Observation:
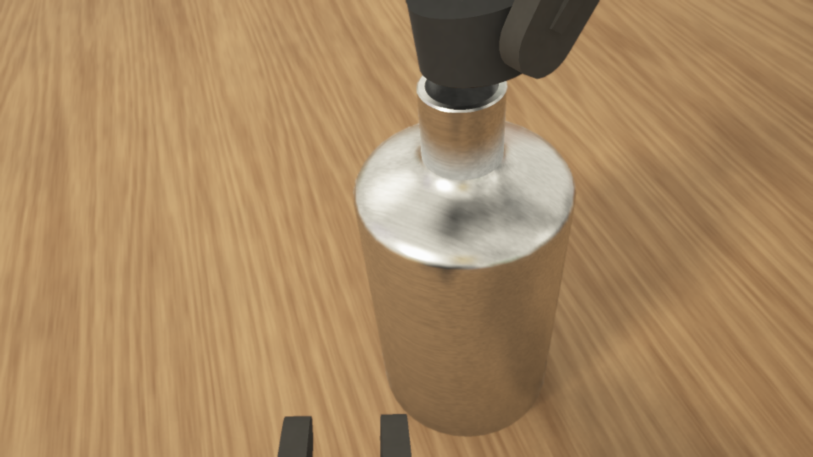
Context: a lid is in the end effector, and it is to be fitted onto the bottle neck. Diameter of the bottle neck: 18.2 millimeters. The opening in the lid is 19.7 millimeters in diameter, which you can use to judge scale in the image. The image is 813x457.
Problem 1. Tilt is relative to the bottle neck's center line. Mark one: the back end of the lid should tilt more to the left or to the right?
right

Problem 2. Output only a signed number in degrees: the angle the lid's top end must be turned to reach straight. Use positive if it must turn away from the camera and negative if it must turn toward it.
-5

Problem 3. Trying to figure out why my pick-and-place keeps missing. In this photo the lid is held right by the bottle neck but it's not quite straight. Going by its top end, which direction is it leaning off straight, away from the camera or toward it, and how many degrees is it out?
Away from the camera, 5°

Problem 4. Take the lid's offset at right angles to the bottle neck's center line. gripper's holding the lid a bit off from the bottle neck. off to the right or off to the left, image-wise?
to the right

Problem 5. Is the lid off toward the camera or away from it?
toward

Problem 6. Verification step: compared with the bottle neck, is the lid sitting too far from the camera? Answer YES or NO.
NO
